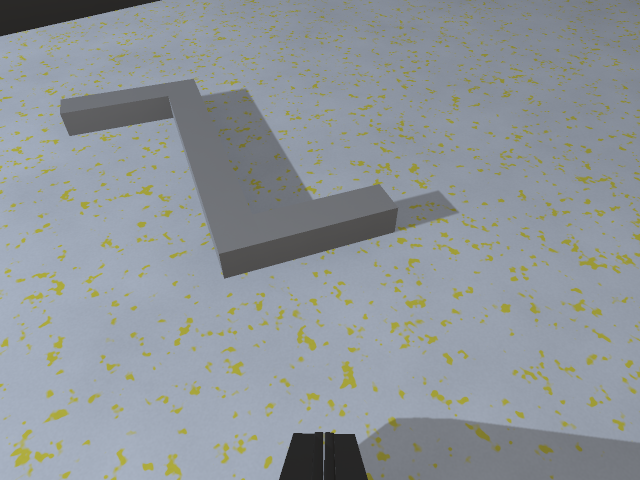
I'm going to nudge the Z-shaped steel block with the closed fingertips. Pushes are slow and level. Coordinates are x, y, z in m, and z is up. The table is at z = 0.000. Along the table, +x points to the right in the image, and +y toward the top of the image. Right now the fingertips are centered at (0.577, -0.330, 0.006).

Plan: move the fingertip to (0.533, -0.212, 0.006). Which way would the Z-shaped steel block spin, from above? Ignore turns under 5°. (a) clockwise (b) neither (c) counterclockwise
b

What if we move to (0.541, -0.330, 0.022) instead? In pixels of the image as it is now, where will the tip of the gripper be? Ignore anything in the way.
(157, 432)

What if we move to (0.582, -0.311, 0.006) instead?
(343, 388)
